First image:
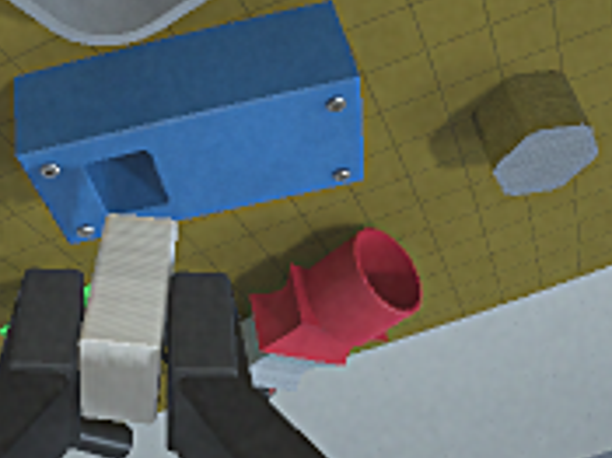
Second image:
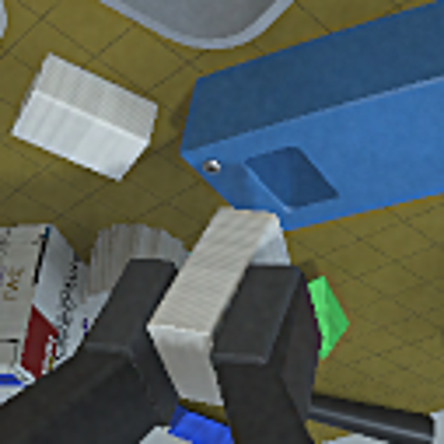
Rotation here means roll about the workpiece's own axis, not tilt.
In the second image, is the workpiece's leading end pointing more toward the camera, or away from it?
Away
